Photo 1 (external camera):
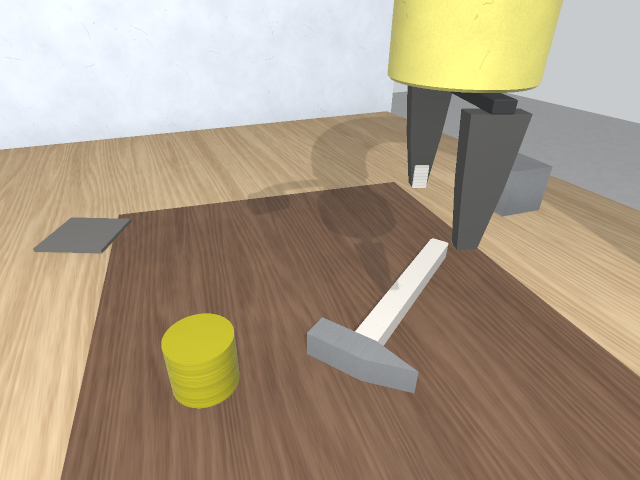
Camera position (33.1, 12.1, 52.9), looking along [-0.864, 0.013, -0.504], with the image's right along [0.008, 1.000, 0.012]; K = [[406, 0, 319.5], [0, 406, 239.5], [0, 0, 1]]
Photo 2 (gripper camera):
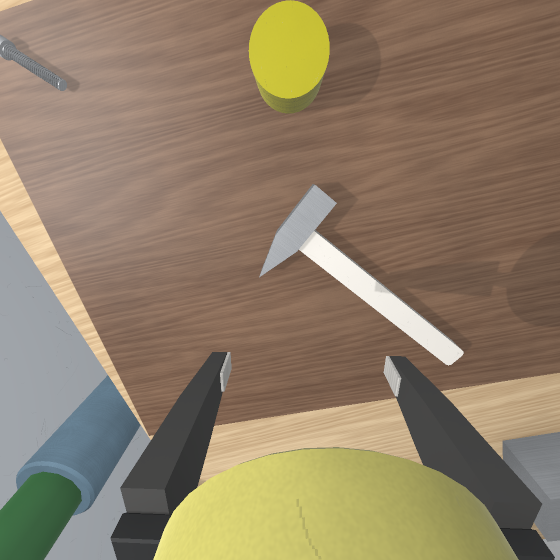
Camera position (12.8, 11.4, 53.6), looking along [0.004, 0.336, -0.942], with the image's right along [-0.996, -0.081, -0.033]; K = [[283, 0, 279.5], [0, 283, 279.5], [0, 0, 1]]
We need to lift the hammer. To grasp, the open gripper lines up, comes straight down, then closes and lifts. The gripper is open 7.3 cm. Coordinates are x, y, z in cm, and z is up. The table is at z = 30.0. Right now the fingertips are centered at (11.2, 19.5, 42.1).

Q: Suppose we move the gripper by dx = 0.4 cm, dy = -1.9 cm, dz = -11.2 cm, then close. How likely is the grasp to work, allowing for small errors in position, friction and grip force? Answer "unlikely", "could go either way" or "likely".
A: unlikely
